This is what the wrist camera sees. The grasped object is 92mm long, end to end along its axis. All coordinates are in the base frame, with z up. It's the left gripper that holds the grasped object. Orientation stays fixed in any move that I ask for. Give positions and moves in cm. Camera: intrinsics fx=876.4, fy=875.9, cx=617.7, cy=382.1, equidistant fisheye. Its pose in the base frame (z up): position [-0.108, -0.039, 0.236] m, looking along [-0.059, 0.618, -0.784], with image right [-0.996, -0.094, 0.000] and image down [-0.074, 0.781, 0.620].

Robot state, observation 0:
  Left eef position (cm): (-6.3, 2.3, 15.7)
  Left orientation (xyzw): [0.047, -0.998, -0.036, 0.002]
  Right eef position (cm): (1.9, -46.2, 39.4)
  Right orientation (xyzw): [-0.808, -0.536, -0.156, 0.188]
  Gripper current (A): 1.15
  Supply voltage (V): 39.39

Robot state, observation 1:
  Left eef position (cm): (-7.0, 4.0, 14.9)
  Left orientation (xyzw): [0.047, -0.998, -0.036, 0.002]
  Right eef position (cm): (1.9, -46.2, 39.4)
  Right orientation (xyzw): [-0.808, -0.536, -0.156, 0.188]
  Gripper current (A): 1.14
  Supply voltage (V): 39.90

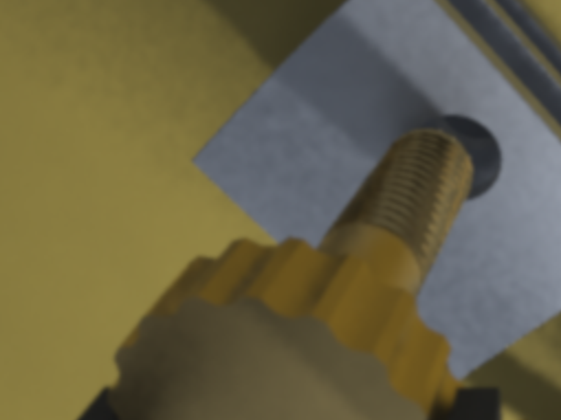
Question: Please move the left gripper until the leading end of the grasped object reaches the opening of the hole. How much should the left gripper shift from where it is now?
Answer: (-0.5, -0.1, -0.5)
